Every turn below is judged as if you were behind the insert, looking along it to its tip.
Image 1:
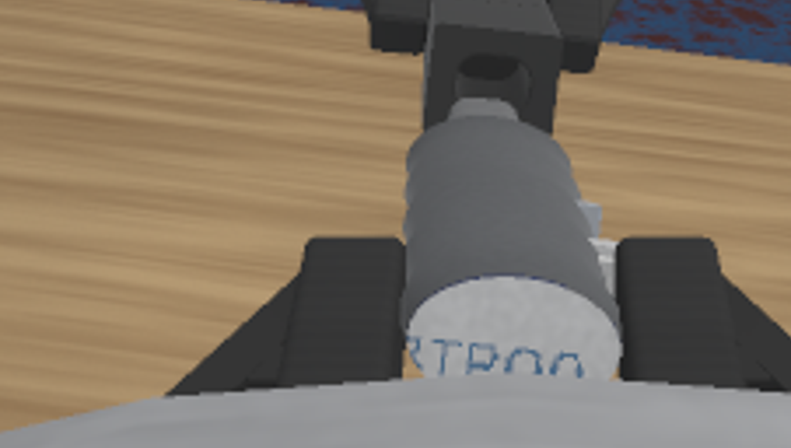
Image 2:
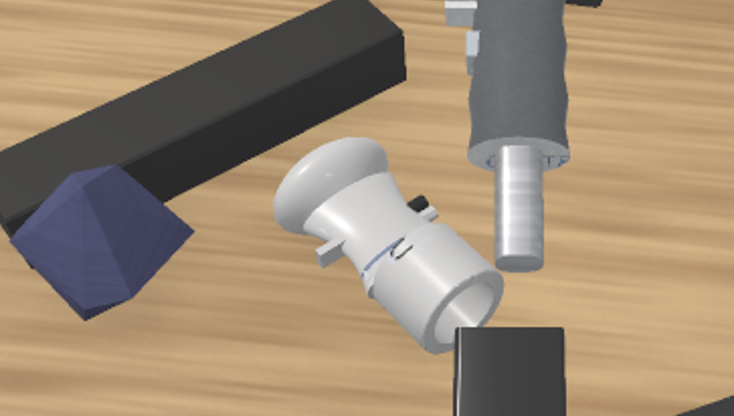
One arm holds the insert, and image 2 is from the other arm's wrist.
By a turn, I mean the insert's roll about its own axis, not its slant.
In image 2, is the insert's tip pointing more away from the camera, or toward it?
Toward
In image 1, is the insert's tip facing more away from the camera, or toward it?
Away
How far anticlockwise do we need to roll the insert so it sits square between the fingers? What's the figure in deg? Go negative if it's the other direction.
+7
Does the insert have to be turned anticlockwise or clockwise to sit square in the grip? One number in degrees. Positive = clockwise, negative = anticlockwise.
-7
